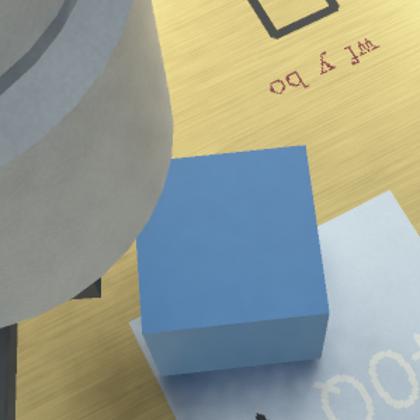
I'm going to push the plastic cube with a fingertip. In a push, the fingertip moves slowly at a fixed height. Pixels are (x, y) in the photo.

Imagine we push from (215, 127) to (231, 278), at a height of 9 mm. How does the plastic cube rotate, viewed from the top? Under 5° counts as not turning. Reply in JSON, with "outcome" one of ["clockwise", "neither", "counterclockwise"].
{"outcome": "neither"}
